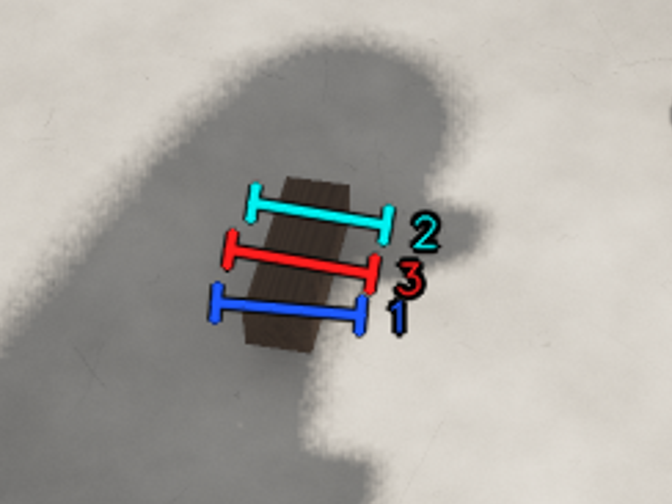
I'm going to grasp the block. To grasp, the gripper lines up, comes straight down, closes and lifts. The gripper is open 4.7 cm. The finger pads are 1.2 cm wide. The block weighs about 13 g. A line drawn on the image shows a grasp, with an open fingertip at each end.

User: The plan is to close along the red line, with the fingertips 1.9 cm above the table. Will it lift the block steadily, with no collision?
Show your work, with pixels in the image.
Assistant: Open fingertips: (229, 249) and (372, 274)
Way in: clear.
Between the pads: nothing. They close 0.3 cm short of it.
Answer: No
